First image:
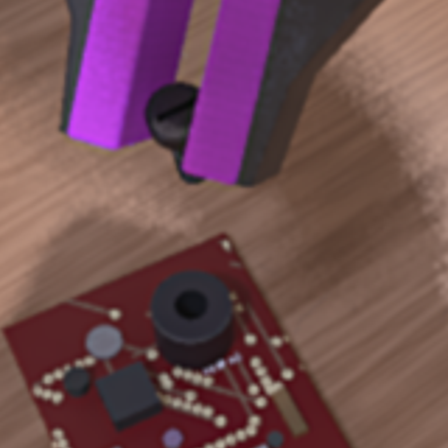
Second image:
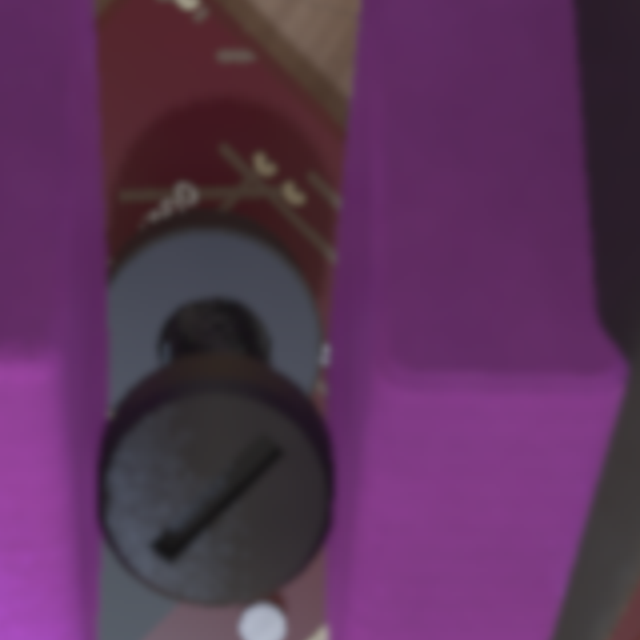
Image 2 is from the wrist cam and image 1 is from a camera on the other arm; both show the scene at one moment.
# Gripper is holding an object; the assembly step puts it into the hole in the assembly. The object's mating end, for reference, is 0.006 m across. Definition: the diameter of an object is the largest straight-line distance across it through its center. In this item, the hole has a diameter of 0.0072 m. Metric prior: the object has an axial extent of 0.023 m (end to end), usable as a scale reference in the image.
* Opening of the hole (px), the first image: [191, 304]
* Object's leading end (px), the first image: [194, 171]
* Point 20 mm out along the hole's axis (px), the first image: [186, 255]
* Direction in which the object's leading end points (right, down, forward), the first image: [0.10, 0.38, 0.92]
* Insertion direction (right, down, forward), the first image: [0.02, 0.50, 0.86]
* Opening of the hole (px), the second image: [206, 348]
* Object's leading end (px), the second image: [218, 347]
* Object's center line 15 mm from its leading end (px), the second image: [216, 441]
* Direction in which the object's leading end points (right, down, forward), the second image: [0.01, -0.48, 0.88]
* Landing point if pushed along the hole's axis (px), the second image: [209, 258]
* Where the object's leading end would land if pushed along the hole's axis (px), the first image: [203, 279]
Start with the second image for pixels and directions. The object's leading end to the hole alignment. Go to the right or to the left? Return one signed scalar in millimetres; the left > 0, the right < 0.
0.3
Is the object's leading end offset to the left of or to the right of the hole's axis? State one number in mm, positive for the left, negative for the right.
-0.3
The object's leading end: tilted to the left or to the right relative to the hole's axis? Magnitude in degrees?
1° right
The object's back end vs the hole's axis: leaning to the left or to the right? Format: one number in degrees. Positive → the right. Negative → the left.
-1
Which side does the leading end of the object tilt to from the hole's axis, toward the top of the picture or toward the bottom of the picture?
Up
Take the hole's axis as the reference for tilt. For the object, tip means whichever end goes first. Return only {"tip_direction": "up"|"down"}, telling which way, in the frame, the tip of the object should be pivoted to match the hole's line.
{"tip_direction": "down"}
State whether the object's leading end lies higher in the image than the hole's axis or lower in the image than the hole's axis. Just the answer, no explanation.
Higher
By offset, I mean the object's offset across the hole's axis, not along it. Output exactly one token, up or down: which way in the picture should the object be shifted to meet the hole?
down
